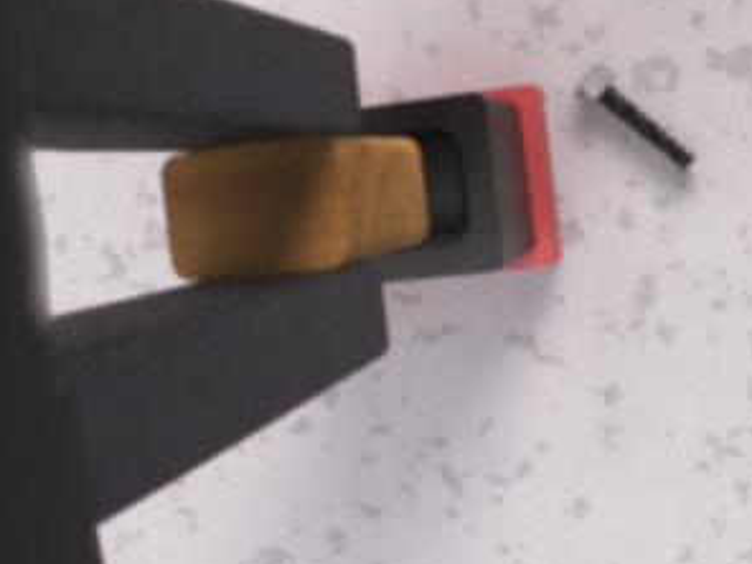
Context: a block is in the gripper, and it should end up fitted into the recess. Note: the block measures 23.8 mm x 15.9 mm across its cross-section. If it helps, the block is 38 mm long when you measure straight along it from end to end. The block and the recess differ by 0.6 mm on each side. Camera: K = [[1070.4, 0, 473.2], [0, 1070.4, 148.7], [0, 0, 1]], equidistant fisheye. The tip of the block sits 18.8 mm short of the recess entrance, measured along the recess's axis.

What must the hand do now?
It's lined up and straight, so push it straight in.
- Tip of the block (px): (350, 197)
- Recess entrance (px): (385, 193)
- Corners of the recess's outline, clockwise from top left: (311, 152), (450, 134), (462, 235), (323, 250)
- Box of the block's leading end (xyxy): [273, 136, 430, 256]
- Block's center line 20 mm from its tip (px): (302, 203)
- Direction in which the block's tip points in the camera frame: [0.21, 0.00, 0.98]
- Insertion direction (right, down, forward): [0.21, 0.01, 0.98]
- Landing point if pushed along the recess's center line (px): (385, 193)
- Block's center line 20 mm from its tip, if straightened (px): (302, 203)
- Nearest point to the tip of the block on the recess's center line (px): (349, 197)
